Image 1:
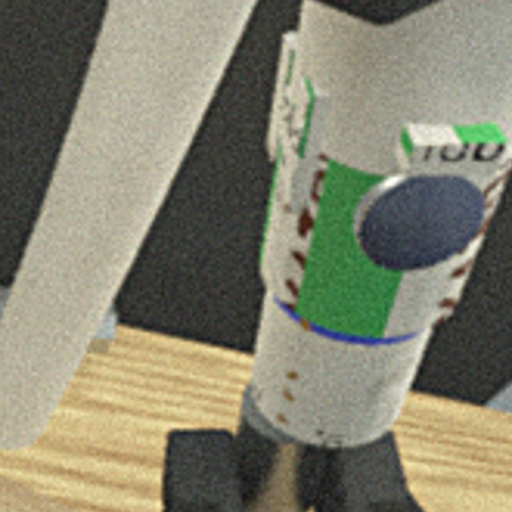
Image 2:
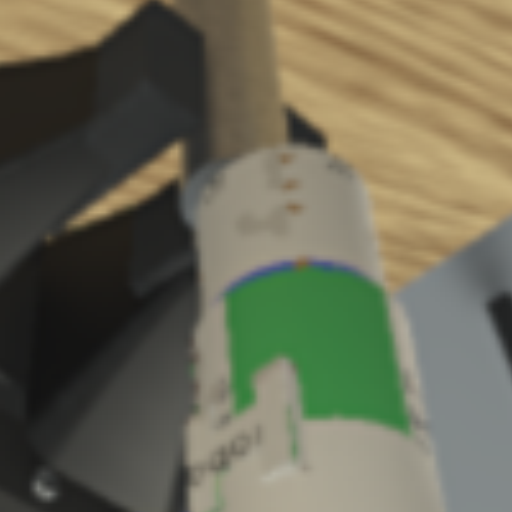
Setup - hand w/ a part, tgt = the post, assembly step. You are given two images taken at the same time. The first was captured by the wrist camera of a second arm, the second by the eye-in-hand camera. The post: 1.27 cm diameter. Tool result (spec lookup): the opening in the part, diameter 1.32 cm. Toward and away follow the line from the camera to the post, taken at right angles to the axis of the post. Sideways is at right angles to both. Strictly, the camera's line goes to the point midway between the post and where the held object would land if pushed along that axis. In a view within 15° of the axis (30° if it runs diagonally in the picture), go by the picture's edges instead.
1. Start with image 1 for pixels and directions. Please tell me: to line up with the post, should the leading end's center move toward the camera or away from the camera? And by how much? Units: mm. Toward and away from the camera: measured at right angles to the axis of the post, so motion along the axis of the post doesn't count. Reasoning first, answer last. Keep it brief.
Image 1: leading end at [323, 390], post at [290, 405]
Image 2: leading end at [282, 213], post at [238, 201]
Let g be the gap along the axis, d the offset away from image 1's camera, and s the offset to the right in image 1
s ≈ 3.6 mm
In image 1 it looks 3.0 mm out along the axis: 0.67 g + 0.74 d - 0.02 s = 3.0
In image 2 it looks 1.9 mm out along the axis: 0.66 g - 0.24 d + 0.71 s = 1.9
Solving: g = 0.4 mm, d = 3.8 mm
So: Toward, 3.8 mm

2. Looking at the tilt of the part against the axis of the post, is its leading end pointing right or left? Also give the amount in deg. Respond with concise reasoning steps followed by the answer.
Leading end at [323, 390]
30 mm back along its center line: [376, 201]
If it were straight, that would be at [378, 203]
The difference has a component of 2.1 px left
At about 9.78 px/mm, that's 2.1 / 9.78 = 0.2 mm
Its tail end leans asin(0.2 / 30) = 0° that way
So: 0°
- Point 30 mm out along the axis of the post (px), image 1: [337, 219]
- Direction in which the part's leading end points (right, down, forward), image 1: [0.00, 0.70, 0.72]
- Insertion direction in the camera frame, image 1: [0.00, 0.69, 0.73]
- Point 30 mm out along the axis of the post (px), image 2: [255, 404]
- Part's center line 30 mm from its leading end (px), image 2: [307, 414]
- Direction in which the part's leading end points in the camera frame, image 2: [0.02, -0.78, 0.63]
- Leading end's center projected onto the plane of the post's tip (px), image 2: [282, 211]
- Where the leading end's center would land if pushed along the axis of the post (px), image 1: [323, 392]

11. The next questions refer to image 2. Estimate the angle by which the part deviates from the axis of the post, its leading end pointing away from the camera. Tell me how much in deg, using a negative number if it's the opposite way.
1

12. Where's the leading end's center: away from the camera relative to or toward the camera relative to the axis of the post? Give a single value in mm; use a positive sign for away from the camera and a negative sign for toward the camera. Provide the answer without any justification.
2.3

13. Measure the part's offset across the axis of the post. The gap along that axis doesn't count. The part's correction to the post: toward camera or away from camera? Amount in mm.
Toward camera, 2.3 mm.
